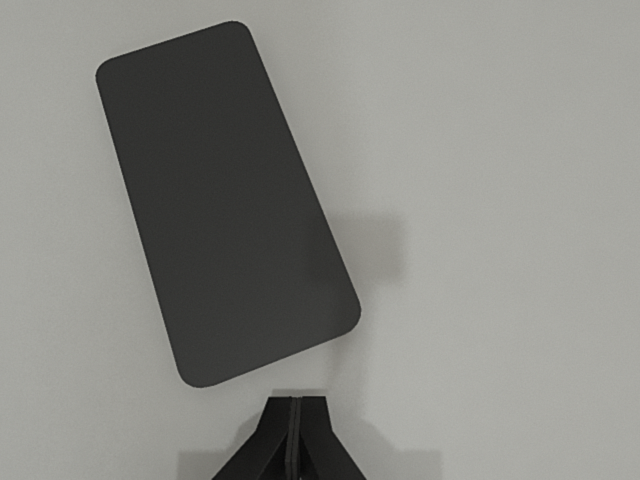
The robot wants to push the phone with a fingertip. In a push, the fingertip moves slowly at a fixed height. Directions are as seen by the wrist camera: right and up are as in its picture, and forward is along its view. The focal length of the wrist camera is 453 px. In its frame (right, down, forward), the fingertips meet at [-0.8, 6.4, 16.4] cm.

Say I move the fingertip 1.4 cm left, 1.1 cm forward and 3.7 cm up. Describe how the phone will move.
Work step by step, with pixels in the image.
The push goes from [297, 418] to [261, 310].
In the image, it goes mostly up.
The center of mass is at [220, 187].
The push's line passes through the center of mass.
Pushing up, through the center of mass, slides it with almost no turn.
Answer: It slides along with almost no turn.
